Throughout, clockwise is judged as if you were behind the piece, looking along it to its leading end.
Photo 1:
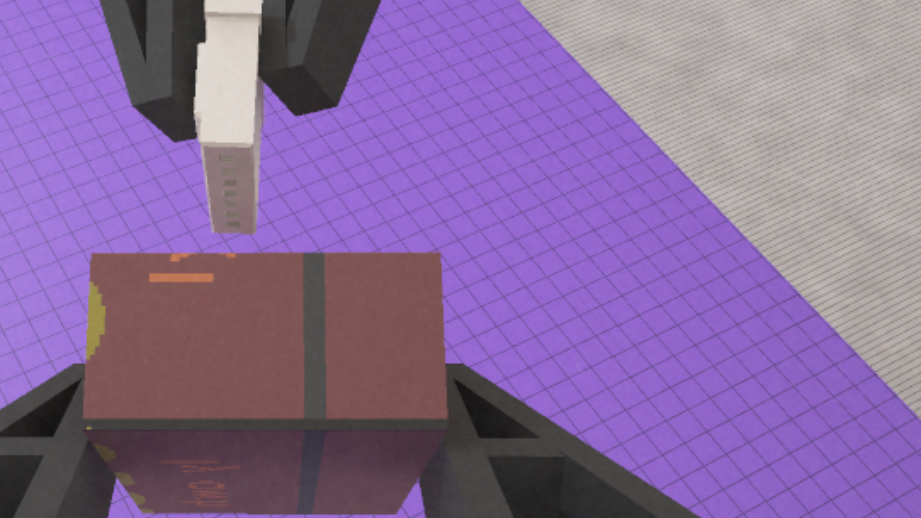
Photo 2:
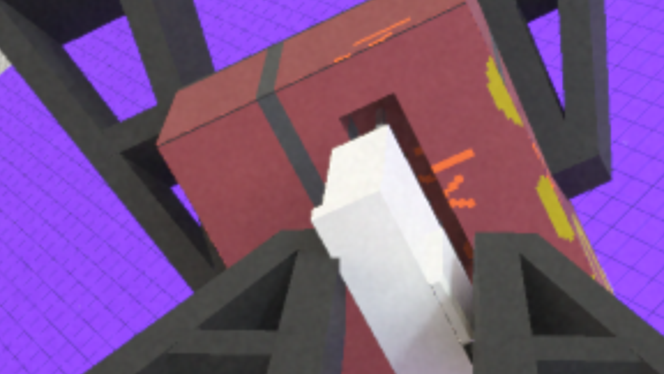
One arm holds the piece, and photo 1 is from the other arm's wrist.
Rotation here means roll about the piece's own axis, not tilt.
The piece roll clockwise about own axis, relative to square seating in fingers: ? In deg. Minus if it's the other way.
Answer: -26.2
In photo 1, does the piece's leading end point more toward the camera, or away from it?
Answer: toward
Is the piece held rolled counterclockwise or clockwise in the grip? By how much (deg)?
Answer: 26.2° counterclockwise
